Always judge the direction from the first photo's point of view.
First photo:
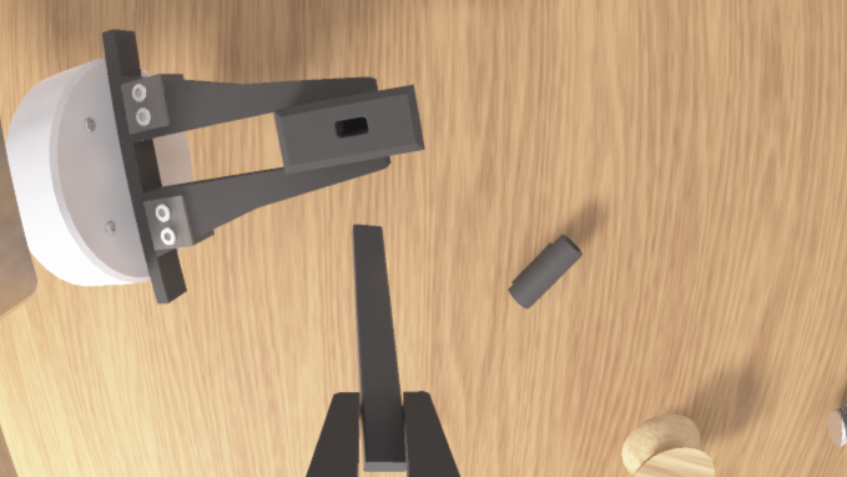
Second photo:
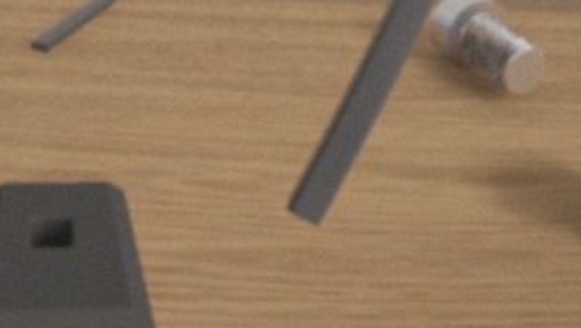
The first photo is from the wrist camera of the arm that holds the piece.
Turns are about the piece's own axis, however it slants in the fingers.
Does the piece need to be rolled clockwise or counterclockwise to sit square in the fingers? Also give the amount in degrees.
Counterclockwise, 10 deg
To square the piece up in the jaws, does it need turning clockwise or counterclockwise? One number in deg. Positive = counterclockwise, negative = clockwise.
+10
